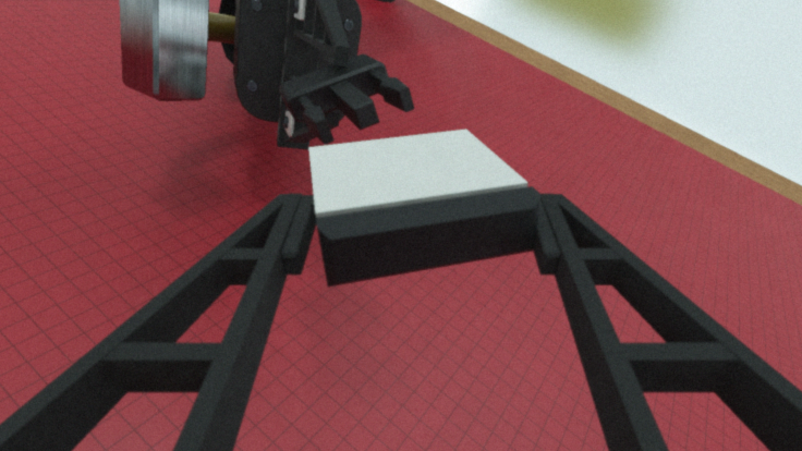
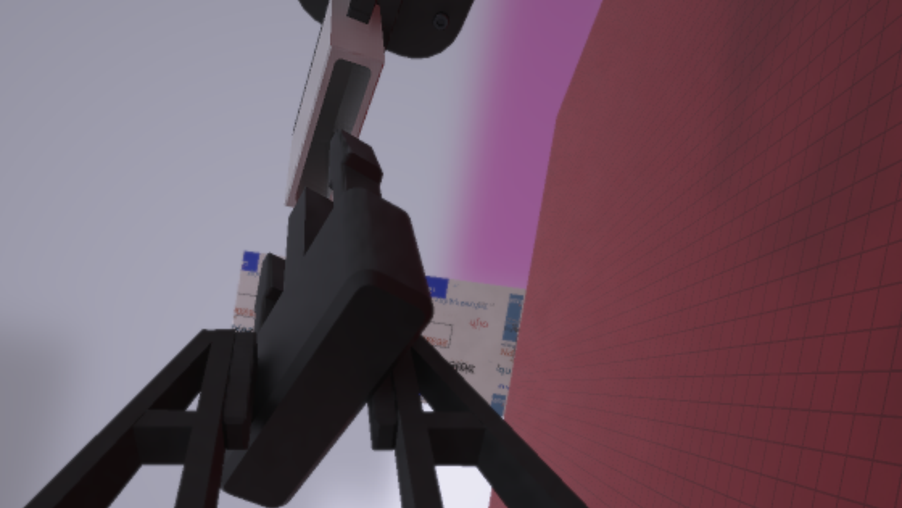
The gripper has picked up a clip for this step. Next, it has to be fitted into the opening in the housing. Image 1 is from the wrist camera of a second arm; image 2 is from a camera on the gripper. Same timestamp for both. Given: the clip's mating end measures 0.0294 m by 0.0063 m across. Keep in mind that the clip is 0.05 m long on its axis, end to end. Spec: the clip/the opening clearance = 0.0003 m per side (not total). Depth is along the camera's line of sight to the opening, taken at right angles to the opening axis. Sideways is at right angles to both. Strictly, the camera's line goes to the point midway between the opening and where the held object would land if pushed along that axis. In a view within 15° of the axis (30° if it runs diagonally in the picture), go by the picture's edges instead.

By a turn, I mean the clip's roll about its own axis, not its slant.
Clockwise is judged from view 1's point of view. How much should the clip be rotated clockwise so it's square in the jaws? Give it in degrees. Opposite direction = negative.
+28.4

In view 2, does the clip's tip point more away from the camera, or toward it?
Away

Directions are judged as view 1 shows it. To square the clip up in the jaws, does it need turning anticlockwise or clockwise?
Clockwise

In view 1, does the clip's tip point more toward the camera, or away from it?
Toward

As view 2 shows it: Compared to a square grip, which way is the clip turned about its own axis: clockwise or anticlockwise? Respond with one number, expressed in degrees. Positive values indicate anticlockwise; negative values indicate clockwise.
-28.4

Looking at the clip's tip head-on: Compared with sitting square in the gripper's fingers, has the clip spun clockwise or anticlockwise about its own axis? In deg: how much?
Anticlockwise, 28.4°
